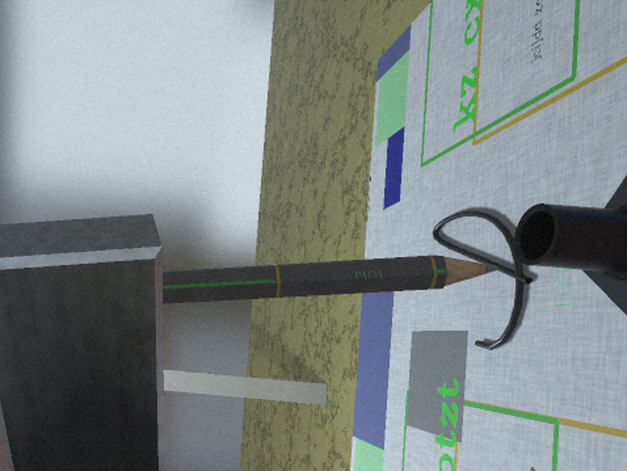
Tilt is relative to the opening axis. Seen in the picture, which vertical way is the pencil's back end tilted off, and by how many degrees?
Down, 9°
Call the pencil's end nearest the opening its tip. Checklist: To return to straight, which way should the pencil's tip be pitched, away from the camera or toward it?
The tip should be pitched 4° away from the camera.
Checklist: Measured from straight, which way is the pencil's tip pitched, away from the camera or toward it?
The tip is pitched 4° toward the camera.
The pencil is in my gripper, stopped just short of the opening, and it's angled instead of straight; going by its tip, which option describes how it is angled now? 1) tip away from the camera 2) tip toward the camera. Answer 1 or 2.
2
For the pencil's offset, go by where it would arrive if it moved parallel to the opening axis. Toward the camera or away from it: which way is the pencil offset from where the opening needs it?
Toward
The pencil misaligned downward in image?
Yes
